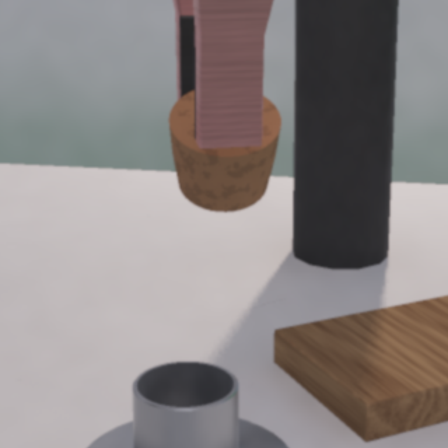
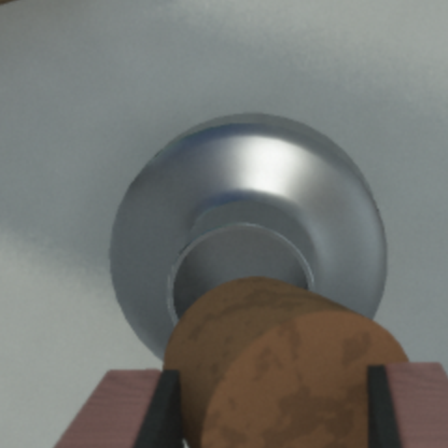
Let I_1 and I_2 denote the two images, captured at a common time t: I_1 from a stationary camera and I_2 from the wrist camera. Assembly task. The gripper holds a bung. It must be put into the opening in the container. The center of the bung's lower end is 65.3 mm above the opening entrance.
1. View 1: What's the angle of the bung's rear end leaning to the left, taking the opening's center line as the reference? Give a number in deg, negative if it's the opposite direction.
-1
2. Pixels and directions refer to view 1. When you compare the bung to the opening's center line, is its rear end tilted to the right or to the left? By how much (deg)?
Right, 1 degree
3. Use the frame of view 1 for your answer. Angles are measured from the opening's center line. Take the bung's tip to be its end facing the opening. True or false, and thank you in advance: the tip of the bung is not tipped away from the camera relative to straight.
False
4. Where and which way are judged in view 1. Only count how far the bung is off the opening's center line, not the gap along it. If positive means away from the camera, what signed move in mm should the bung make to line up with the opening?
+3.8 mm
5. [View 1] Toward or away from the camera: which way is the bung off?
Toward the camera
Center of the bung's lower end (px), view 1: (223, 180)
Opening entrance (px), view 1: (185, 383)
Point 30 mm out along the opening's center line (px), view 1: (184, 291)
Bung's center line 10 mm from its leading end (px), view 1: (224, 154)
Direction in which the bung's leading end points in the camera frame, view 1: [-0.04, 0.74, 0.67]
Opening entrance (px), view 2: (240, 296)
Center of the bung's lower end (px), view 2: (245, 359)
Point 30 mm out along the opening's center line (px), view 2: (230, 344)
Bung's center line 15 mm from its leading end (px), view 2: (289, 400)
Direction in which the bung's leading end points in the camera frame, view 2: [-0.43, -0.24, 0.87]
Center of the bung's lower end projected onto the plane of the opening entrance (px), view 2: (264, 247)
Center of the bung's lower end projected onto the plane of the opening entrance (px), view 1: (223, 389)
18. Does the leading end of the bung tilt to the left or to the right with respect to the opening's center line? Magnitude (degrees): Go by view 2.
Left, 26 degrees
